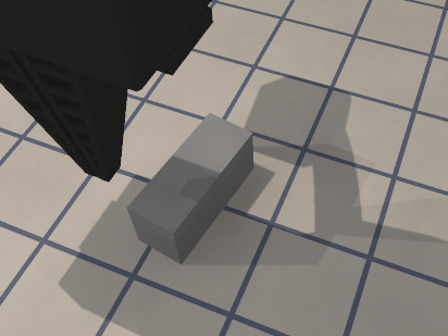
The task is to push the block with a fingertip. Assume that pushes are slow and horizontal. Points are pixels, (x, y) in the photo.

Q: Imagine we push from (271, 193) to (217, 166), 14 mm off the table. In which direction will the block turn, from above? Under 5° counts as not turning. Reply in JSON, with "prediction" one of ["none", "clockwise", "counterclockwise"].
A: {"prediction": "counterclockwise"}
